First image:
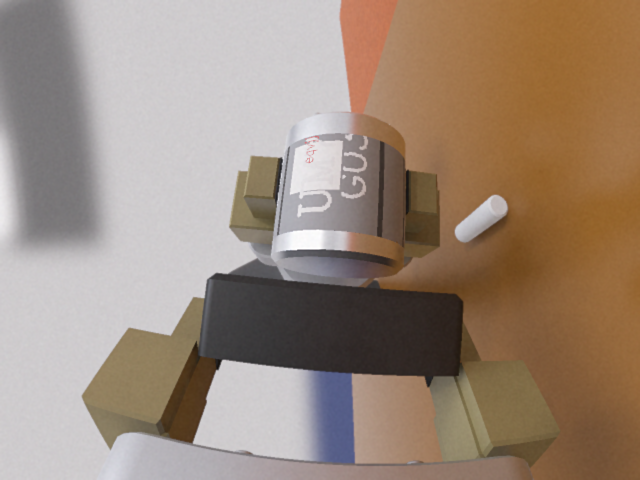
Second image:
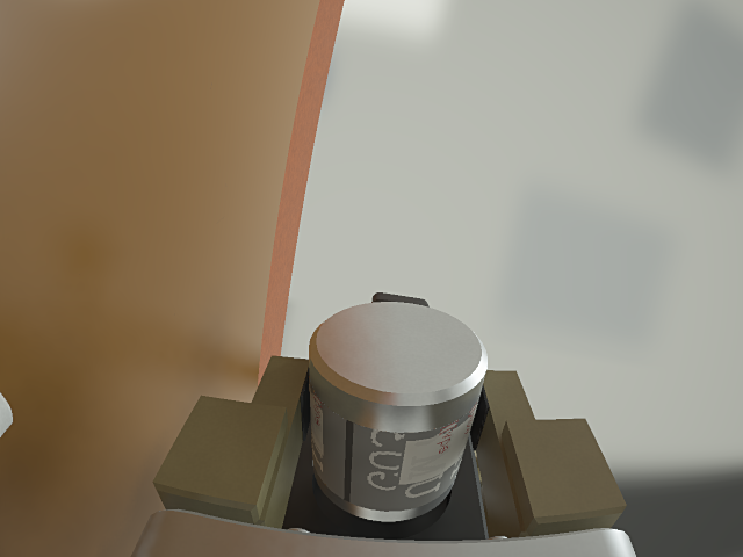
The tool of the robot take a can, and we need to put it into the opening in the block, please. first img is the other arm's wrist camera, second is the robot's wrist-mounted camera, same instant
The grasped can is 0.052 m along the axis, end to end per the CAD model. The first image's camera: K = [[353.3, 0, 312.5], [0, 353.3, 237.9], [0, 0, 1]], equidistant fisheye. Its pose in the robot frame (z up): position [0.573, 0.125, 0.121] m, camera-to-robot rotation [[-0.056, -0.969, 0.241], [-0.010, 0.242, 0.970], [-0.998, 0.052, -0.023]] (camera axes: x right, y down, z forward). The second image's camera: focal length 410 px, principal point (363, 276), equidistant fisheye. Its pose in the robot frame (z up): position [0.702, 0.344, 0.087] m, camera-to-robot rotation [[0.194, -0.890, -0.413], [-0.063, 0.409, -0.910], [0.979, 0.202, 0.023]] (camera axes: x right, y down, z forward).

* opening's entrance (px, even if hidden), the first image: (334, 296)
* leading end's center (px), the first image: (336, 269)
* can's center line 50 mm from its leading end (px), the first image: (345, 146)
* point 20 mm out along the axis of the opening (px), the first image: (339, 241)
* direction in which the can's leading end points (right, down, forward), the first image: [-0.09, 0.97, -0.24]
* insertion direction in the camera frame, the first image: [-0.09, 0.97, -0.24]
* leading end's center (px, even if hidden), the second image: (384, 466)
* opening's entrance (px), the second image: (382, 481)
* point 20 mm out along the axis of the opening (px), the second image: (387, 445)
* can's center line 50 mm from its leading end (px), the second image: (399, 347)
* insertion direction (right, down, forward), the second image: [-0.05, 0.91, 0.41]
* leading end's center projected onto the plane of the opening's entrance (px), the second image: (382, 483)
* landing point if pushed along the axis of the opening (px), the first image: (334, 296)

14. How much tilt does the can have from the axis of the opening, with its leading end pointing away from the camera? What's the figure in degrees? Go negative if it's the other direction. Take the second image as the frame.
0

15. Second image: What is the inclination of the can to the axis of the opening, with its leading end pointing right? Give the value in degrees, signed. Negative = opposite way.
0
